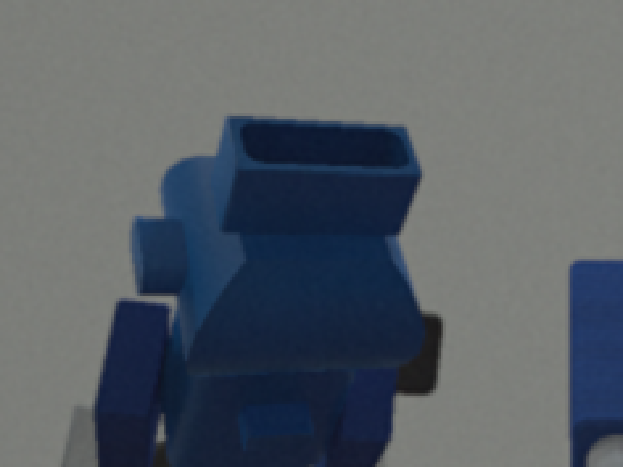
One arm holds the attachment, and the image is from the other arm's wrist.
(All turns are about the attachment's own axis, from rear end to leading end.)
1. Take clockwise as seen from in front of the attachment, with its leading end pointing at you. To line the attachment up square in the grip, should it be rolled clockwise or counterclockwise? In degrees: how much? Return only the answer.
clockwise, 14.6 deg
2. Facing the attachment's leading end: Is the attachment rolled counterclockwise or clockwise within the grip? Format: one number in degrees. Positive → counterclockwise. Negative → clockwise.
14.6
